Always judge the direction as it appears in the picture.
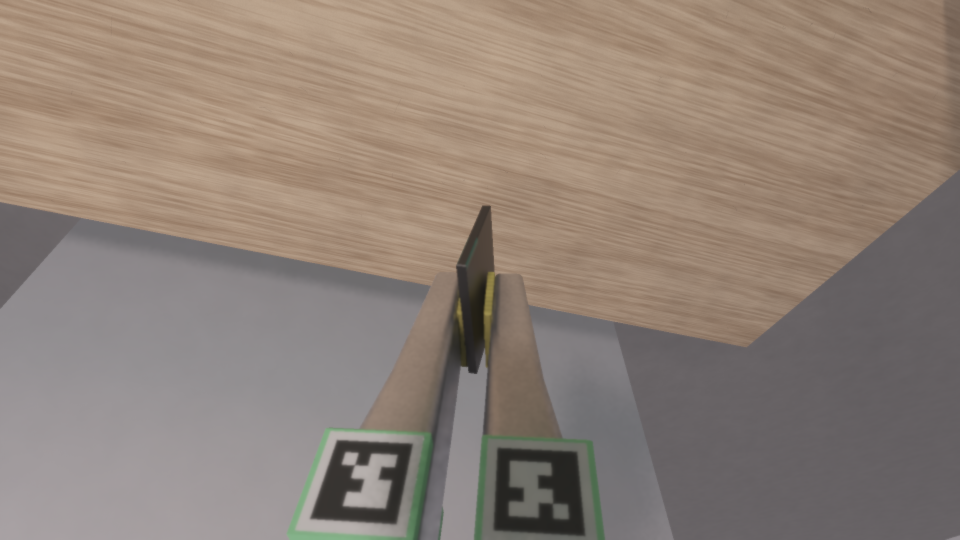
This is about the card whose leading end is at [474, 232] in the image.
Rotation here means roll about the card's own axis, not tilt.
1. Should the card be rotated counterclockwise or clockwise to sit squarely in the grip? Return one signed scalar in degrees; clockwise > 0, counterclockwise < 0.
-9

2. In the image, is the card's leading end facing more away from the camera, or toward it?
Toward
